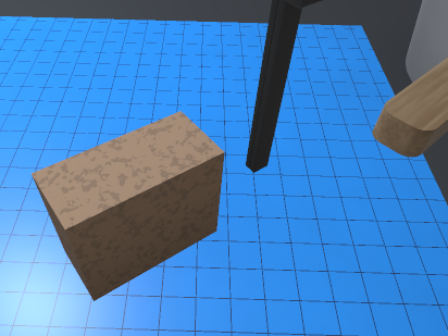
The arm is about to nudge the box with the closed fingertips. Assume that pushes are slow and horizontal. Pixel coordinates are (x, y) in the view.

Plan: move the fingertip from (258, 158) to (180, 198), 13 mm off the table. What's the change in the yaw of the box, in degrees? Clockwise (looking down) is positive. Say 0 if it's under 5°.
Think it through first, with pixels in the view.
In the view, it goes mostly left.
The center of mass is at (137, 206). Projected to the push's height, it's at (139, 224).
The push's line passes through the center of mass.
Pushing left, through the center of mass, slides it with almost no turn.
Answer: 0
